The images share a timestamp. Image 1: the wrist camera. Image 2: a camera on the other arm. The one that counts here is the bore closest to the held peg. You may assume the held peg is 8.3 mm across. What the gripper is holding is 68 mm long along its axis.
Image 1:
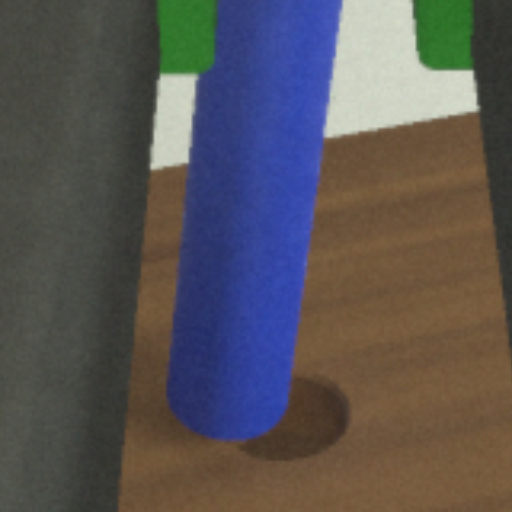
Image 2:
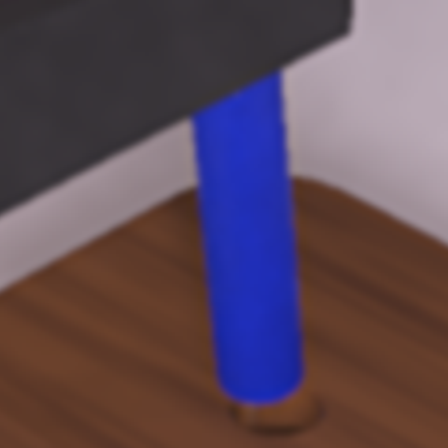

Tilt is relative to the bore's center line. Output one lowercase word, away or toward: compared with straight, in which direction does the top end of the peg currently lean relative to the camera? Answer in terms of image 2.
toward
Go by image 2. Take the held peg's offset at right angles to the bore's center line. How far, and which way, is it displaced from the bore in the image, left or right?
1.5 mm left
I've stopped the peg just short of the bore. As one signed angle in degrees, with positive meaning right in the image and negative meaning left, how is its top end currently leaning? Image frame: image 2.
-2.3°
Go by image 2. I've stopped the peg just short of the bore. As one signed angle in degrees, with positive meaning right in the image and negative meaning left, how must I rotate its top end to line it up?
2.3°
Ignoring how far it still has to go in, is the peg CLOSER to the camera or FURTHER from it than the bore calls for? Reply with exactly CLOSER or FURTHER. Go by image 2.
FURTHER
